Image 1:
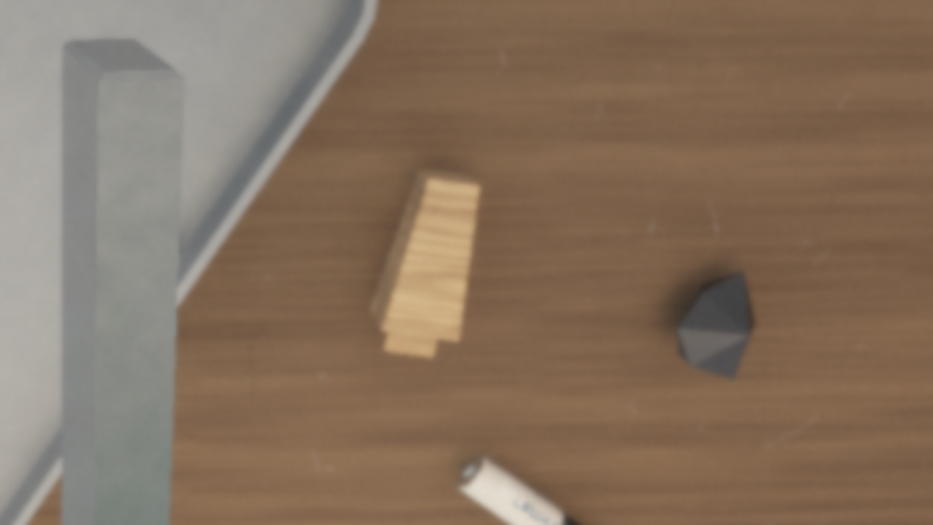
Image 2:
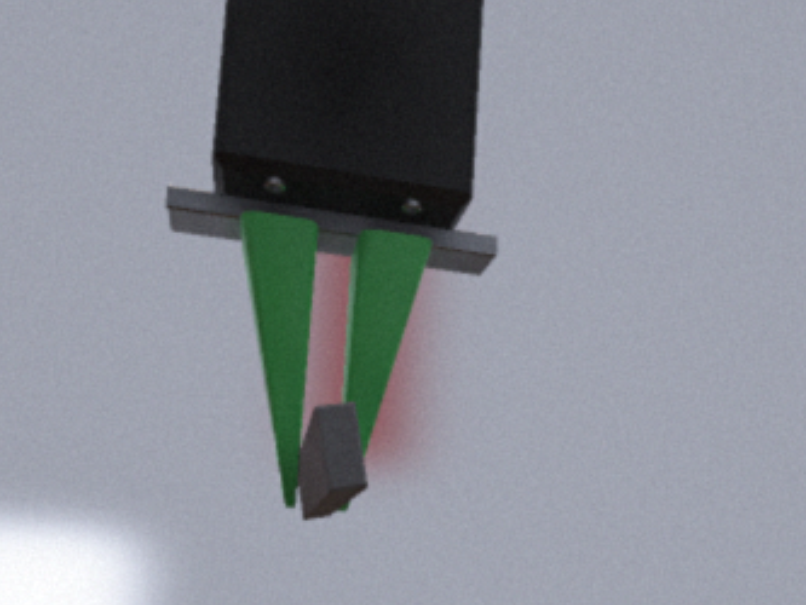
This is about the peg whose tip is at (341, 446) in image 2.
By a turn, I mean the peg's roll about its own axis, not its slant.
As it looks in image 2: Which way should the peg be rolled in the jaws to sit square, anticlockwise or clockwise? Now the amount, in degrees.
13° clockwise
